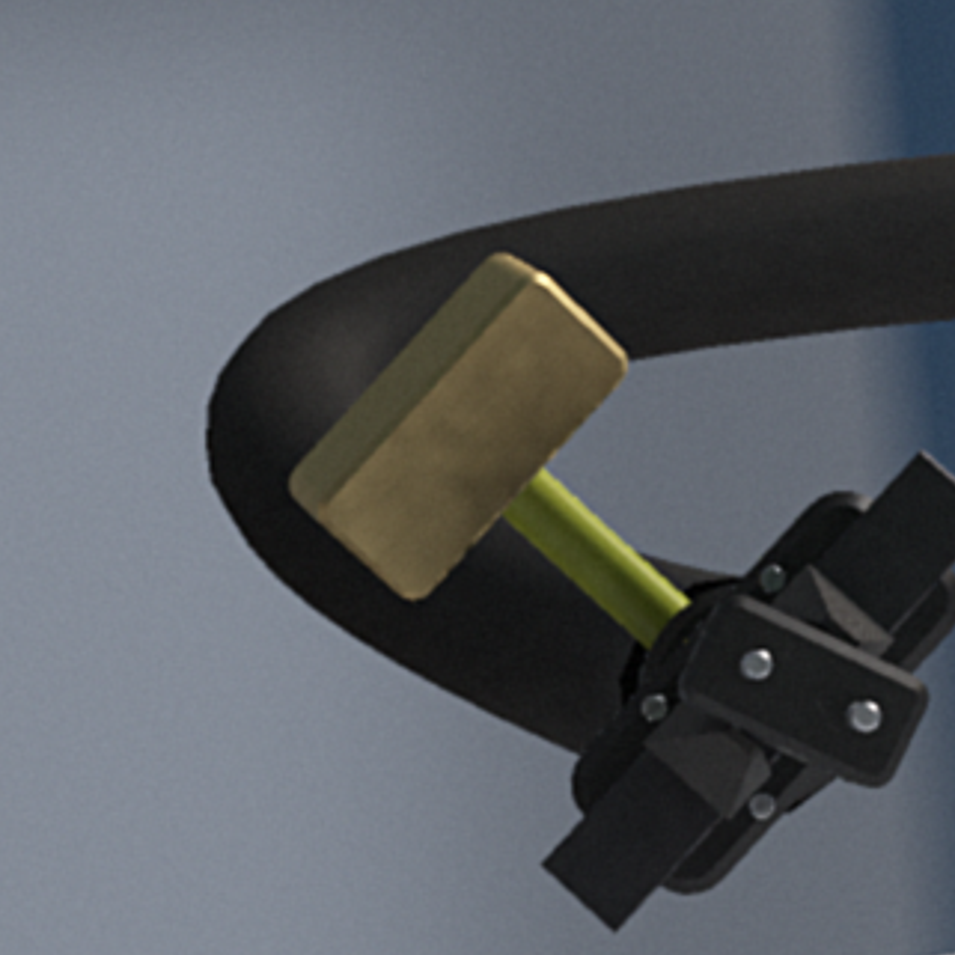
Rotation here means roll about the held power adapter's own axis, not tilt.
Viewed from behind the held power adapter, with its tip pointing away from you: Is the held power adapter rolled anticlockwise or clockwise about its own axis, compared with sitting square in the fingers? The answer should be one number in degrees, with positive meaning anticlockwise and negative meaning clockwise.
-16
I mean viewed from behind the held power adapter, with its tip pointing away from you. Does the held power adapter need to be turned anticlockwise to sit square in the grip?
Yes
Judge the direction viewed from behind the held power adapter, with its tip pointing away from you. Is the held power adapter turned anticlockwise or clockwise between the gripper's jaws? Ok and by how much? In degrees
Clockwise, 16 deg
